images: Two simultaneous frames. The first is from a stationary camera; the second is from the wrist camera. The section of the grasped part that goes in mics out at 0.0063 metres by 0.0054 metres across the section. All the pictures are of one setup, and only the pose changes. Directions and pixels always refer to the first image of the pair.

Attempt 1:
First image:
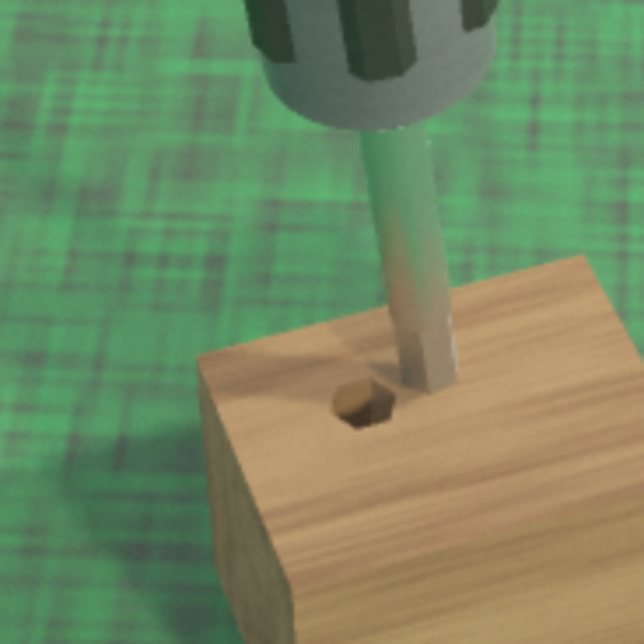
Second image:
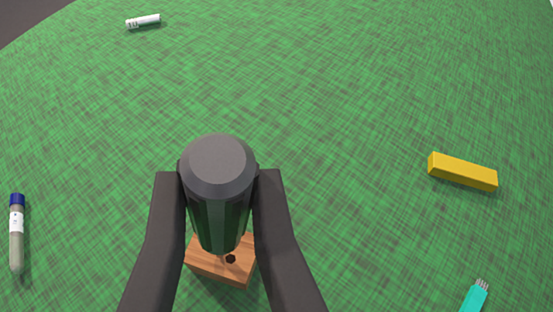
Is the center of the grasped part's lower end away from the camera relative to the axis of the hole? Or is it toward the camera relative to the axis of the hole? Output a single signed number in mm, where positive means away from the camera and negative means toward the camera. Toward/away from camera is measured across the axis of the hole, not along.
1.8

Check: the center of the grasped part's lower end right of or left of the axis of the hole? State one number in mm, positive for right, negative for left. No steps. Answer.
6.9

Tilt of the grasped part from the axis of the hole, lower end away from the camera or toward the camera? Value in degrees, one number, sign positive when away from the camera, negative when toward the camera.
2

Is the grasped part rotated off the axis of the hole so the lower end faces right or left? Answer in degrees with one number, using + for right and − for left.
5
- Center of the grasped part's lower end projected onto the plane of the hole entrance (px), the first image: [431, 389]
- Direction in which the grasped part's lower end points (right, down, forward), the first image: [0.16, 0.67, 0.73]

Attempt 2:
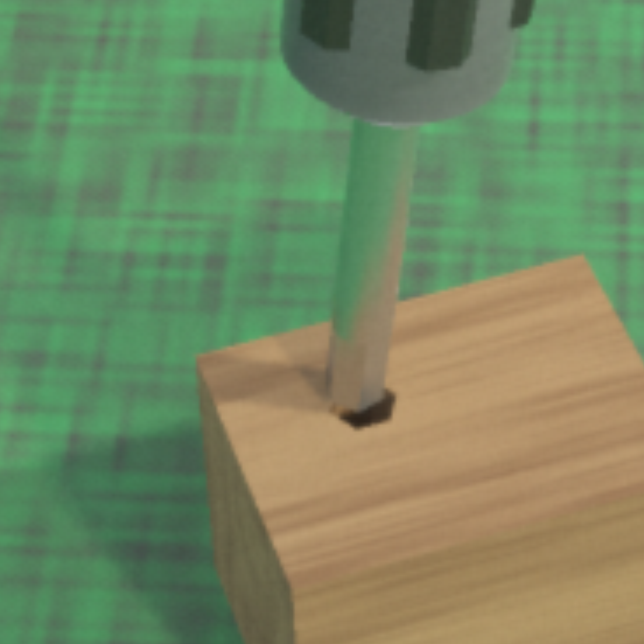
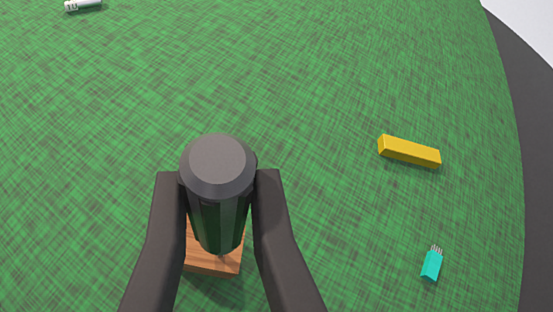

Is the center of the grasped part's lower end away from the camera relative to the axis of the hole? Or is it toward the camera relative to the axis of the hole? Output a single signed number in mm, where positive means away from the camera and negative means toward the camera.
1.3

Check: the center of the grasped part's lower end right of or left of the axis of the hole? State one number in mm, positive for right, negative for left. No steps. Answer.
-1.0

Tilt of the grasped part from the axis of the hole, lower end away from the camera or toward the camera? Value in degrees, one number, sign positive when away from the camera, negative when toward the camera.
-1

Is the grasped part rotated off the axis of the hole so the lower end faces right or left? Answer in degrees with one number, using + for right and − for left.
-6
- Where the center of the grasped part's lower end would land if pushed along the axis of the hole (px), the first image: [353, 394]
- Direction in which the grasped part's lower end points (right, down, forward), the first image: [-0.05, 0.71, 0.70]
